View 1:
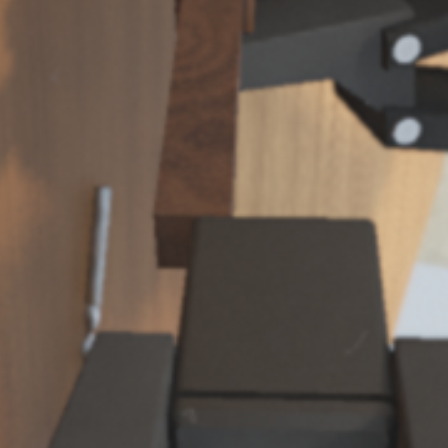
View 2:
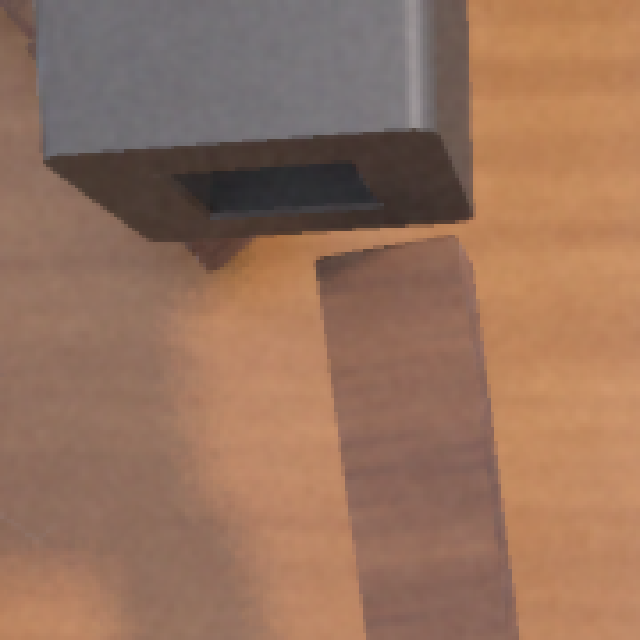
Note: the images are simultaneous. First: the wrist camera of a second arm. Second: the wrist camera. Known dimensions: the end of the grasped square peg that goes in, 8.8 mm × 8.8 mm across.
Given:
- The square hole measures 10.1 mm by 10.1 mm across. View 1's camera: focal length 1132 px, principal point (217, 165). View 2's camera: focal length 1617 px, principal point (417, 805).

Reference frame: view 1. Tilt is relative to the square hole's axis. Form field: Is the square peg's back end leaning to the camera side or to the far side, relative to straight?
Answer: The back end leans 6° to the camera side.
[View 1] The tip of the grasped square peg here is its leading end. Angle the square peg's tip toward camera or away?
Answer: toward
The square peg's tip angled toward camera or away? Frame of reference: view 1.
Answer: away
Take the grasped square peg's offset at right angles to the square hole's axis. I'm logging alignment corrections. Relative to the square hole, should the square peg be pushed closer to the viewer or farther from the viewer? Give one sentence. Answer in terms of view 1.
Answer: It should be pushed farther from the viewer.
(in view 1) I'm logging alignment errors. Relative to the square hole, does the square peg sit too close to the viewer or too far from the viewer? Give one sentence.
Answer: It sits too close to the viewer.
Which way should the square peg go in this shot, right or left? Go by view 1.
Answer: It should go right.
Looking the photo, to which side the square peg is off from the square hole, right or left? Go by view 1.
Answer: Left
